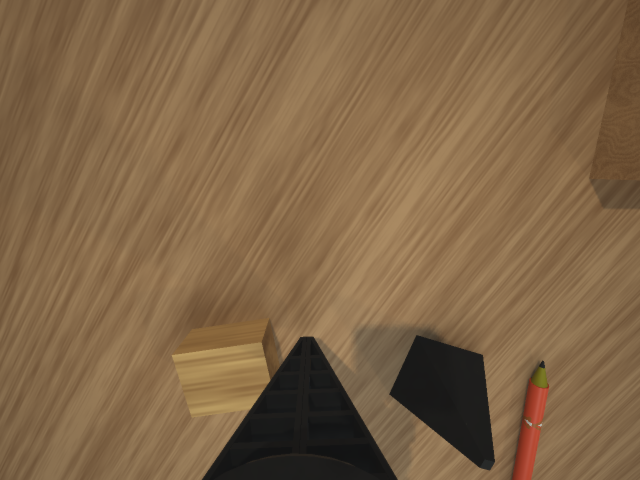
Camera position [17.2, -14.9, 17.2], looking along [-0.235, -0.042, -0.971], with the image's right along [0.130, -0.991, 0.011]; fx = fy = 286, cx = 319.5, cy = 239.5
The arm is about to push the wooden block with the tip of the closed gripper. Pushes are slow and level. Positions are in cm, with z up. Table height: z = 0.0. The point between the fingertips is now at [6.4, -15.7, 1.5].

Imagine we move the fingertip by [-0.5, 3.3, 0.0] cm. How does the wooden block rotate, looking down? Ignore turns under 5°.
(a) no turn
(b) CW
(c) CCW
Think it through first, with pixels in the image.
The push goes from [307, 348] to [253, 348].
In the image, it goes mostly left.
The center of mass is at [232, 365].
The push's line passes above the center of mass.
Pushing left, above the center of mass, turns it counterclockwise.
Answer: c

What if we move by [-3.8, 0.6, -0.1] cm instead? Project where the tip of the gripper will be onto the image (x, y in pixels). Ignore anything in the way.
[291, 396]

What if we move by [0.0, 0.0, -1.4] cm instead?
[308, 335]

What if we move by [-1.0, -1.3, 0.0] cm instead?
[326, 364]

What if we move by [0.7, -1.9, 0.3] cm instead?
[339, 344]

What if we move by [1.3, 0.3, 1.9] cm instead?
[303, 347]
